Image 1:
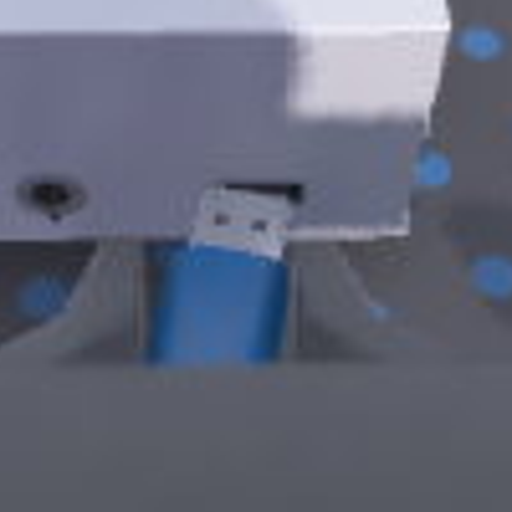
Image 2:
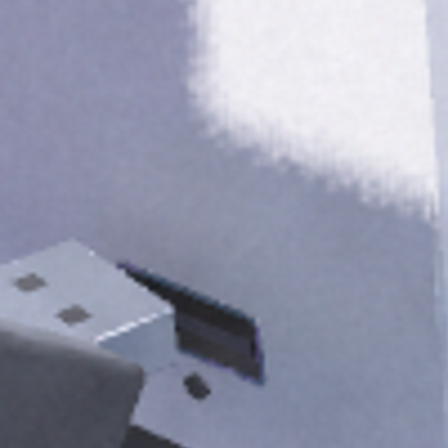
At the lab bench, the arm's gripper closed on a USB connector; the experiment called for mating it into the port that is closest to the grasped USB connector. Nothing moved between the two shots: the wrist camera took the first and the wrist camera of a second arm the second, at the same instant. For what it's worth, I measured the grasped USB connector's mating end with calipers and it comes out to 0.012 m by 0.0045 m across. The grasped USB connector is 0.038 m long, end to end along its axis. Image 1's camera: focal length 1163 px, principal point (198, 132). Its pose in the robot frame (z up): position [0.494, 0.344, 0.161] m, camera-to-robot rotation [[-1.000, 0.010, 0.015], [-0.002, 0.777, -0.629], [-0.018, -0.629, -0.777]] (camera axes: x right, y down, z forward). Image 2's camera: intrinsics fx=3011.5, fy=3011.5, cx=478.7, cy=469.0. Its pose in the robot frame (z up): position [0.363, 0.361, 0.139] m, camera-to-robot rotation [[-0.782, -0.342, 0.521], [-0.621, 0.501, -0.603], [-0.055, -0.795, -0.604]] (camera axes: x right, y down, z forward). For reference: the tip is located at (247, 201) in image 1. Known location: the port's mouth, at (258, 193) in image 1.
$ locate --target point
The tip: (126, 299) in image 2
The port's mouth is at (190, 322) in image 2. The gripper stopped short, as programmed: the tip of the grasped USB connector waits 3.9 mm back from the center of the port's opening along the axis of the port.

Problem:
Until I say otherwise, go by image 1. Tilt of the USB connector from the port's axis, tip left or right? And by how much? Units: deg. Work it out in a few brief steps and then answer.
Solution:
Tip at (247, 201)
20 mm back along its center line: (219, 318)
If it were straight, that would be at (251, 326)
The difference has a component of 31.6 px left
At about 7.72 px/mm, that's 31.6 / 7.72 = 4.1 mm
Its rear end leans asin(4.1 / 20) = 12° that way, so its tip points right
Answer: 12 deg right
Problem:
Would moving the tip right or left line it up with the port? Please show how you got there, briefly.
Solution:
Tip at (247, 201), port at (258, 193)
Gap along the axis ≈ 3.9 mm
Pushed straight in, it lands at (246, 179)
Its miss has a component of 10.8 px left
Scale that way ≈ 6.95 px/mm
Offset = 10.8 / 6.95 = 1.6 mm
Answer: right
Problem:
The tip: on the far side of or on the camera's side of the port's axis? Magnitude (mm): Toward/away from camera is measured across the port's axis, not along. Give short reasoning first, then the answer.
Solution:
Image 1: tip at (247, 201), port at (258, 193)
Image 2: tip at (126, 299), port at (190, 322)
Let g be the gap along the axis, d the offset away from image 1's camera, and s the offset to the right in image 1
s ≈ -1.6 mm
In image 1 it looks 1.1 mm out along the axis: 0.81 g + 0.59 d = 1.1
In image 2 it looks -3.7 mm across the axis (down is positive): 0.76 d + 0.65 s = -3.7
Solving: g = 3.9 mm, d = -3.5 mm
Answer: 3.5 mm to the camera's side
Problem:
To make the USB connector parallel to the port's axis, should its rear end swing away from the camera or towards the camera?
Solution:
away
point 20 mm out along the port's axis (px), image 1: (262, 314)
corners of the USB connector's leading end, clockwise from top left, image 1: (205, 184), (290, 197), (288, 218), (205, 204)
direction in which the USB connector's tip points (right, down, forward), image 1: [0.21, -0.72, 0.66]
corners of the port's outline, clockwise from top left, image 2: (120, 265), (254, 322), (261, 381), (129, 323)
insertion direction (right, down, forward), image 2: [0.62, -0.50, 0.60]
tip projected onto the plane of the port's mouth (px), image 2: (166, 272)
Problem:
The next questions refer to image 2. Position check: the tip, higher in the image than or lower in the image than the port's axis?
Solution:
higher
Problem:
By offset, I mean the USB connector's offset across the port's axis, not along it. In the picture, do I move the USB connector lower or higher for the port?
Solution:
Move it lower in the picture.
